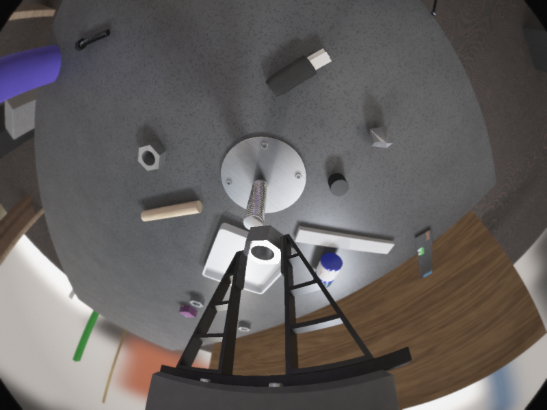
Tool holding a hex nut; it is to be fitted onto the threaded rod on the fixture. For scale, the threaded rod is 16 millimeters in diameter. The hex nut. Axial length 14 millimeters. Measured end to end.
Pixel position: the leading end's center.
[266, 238]
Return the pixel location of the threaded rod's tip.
[253, 223]
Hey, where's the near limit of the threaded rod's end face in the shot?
[254, 216]
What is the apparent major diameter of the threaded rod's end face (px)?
19 px
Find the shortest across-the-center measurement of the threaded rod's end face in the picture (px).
14 px
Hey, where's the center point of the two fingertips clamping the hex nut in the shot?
[263, 246]
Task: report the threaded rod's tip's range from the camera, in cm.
15.1 cm
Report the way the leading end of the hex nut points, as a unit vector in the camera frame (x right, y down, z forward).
[0.17, -0.63, 0.76]
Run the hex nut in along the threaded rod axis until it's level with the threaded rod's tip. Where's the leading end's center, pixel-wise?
[267, 228]
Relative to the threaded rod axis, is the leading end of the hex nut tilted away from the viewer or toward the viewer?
toward
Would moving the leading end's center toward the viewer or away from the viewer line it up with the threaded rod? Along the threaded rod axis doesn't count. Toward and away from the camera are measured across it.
toward
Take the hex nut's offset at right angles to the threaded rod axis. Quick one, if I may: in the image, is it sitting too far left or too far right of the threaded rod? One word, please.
right
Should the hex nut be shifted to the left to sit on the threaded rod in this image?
Yes
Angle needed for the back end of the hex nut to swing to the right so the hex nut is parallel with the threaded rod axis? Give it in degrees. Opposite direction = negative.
6.7
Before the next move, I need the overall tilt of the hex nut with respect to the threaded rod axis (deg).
8.2°
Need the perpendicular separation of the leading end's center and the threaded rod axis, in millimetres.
11 mm
